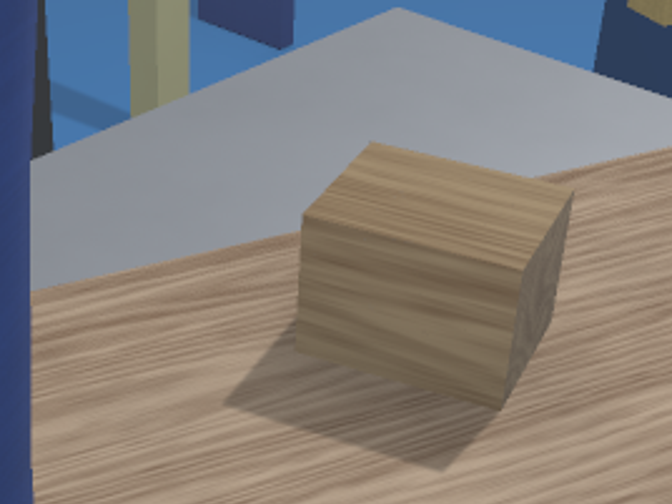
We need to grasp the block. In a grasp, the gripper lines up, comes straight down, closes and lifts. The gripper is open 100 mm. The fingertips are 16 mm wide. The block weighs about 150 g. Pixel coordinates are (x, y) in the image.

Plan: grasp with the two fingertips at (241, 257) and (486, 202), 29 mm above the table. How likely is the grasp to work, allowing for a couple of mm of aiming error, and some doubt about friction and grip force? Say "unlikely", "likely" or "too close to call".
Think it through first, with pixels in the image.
Way in: clear.
The fingers overlap it by 25 mm from their tips.
They meet a corner or a slope.
That's too steep for friction to hold.
Answer: unlikely
